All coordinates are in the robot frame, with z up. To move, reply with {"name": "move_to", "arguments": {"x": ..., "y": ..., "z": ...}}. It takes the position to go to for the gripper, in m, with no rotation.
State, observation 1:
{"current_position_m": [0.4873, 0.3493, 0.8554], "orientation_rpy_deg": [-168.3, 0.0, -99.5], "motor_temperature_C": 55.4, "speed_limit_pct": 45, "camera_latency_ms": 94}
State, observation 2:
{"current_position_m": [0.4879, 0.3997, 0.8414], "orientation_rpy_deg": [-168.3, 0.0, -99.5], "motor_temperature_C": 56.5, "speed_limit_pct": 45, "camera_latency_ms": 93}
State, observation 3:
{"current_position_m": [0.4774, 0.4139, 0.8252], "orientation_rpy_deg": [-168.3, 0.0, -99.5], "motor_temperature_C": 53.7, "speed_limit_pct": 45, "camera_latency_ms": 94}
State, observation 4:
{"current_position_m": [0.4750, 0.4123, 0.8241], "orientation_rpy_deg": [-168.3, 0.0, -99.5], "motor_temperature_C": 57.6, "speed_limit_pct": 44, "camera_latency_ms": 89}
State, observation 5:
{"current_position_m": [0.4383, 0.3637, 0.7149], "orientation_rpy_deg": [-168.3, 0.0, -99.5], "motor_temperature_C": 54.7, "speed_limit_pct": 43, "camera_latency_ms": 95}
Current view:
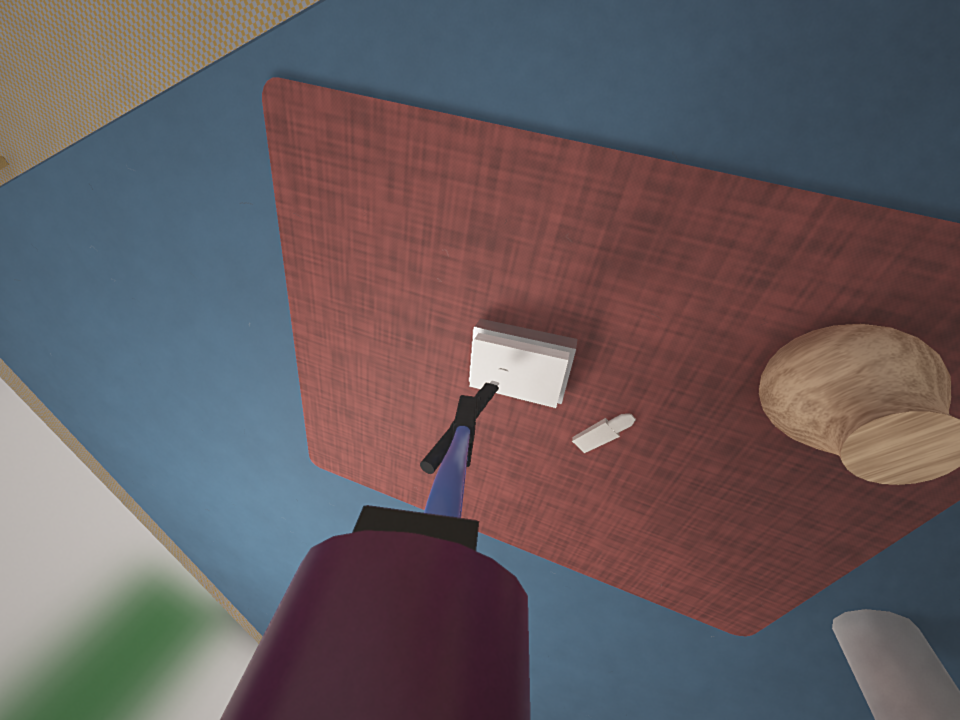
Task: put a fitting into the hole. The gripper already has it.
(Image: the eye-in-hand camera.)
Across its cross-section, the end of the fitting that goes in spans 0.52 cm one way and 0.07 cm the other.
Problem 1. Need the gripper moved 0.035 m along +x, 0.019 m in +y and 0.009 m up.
{"name": "move_to", "arguments": {"x": 0.4733, "y": 0.3827, "z": 0.7239}}
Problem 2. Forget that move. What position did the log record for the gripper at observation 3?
[0.4774, 0.4139, 0.8252]
